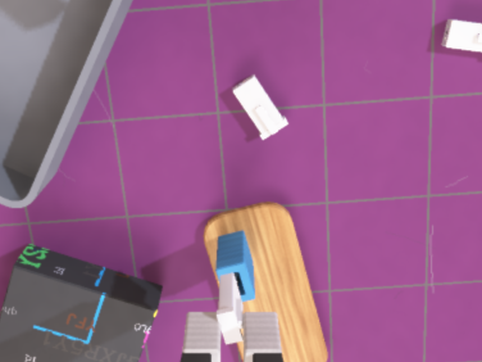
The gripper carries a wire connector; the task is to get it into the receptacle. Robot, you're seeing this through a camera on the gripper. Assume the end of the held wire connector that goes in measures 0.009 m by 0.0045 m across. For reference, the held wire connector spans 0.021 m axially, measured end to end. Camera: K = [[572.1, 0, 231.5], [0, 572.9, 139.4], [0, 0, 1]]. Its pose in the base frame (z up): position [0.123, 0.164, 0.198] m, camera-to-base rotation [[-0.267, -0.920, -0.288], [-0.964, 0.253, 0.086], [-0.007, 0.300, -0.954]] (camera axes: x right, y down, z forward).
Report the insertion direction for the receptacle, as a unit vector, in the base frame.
[0.00, 0.00, -1.00]
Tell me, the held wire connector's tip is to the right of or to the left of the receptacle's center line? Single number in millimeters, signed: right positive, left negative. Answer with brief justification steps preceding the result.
Tip at [229, 285], receptacle at [235, 284]
Gap along the axis ≈ 11.1 mm
Pushed straight in, it lands at [230, 267]
Its miss has a component of 5.5 px left
Scale that way ≈ 2.96 px/mm
Offset = 5.5 / 2.96 = 1.9 mm
Final answer: -1.9
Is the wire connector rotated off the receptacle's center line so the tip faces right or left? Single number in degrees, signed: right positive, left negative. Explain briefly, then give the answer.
Tip at [229, 285]
20 mm back along its center line: [229, 326]
If it were straight, that would be at [229, 323]
The difference has a component of 0.5 px right
At about 3.52 px/mm, that's 0.5 / 3.52 = 0.1 mm
Its back end leans asin(0.1 / 20) = 0° that way
Final answer: 0
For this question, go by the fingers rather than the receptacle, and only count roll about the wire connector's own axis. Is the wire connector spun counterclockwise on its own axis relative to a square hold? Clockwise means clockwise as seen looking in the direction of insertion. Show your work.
Across its tip, its midline runs from [223, 286] to [236, 283]
Square in the fingers, that would run from [222, 285] to [237, 285]
So it's rolled about 15° counterclockwise
Final answer: yes
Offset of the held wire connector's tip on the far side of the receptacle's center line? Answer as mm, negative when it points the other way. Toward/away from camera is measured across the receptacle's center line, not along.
-6.6
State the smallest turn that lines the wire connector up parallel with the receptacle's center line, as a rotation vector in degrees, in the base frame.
[0, 3, 0]
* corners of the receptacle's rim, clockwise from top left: [225, 274], [238, 271], [245, 294], [232, 297]
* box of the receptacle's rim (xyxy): [225, 271, 245, 297]
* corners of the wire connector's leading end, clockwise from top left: [219, 275], [233, 272], [240, 295], [226, 298]
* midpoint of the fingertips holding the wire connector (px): [232, 321]
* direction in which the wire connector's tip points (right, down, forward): [0.00, -0.35, 0.94]
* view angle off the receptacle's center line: 32 deg
